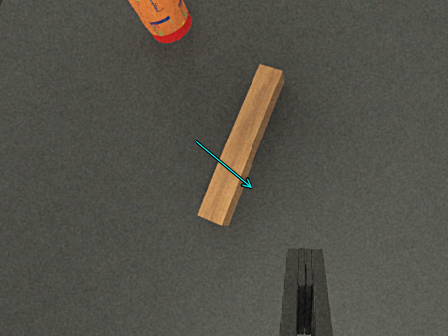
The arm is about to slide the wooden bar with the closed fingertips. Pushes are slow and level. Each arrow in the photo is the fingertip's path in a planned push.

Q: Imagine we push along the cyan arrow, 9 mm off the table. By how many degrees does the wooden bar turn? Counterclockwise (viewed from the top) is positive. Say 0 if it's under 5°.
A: 27
